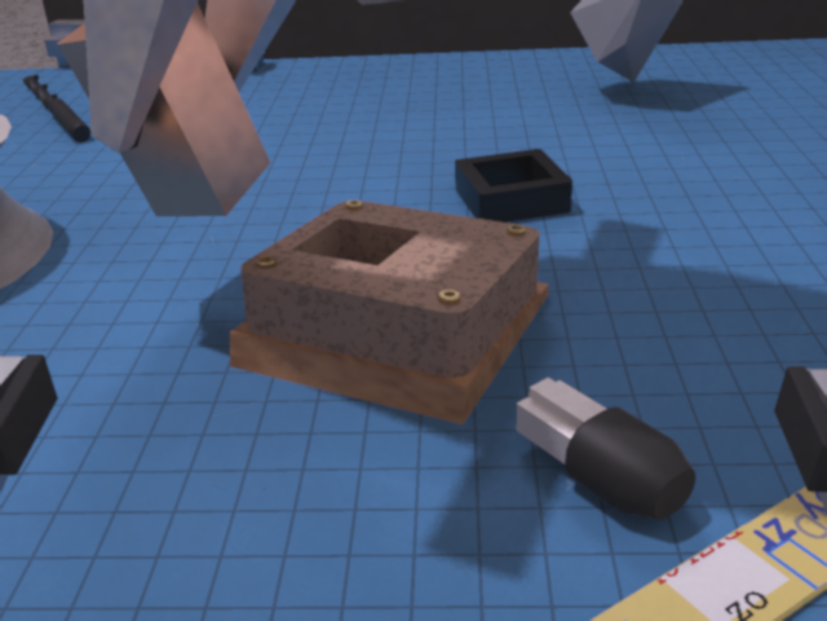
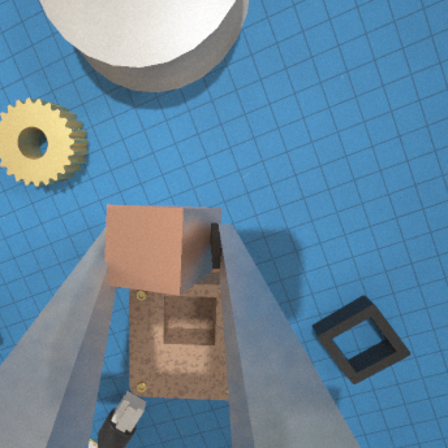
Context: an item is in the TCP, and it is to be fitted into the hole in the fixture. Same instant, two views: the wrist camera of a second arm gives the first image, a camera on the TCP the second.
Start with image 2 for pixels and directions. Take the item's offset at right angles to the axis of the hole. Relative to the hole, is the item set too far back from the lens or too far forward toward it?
Too far forward toward the lens, 41 mm.
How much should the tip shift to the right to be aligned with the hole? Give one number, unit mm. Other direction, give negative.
-3
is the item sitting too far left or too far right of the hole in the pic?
too far right
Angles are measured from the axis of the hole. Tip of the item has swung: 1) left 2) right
2
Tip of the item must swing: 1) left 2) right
1
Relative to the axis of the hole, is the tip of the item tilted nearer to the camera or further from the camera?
Further
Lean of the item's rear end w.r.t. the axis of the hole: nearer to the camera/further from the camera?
Nearer
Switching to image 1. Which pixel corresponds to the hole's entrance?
[357, 240]
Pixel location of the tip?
[214, 189]
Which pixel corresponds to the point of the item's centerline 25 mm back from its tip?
[168, 101]
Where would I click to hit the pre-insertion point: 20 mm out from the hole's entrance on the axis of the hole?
[353, 158]
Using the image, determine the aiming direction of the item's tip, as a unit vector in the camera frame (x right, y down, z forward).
[0.29, 0.74, 0.60]
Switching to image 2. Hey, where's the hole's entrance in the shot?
[189, 320]
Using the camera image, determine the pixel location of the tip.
[192, 234]
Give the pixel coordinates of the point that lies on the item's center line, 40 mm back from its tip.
[151, 245]
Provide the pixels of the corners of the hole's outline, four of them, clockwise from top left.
[164, 295], [216, 297], [215, 345], [163, 343]
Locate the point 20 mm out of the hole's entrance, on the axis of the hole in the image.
[190, 347]
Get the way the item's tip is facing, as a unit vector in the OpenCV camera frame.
[0.35, 0.01, 0.94]
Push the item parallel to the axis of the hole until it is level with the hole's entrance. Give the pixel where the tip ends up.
[192, 230]
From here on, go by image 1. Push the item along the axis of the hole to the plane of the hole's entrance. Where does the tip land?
[217, 216]
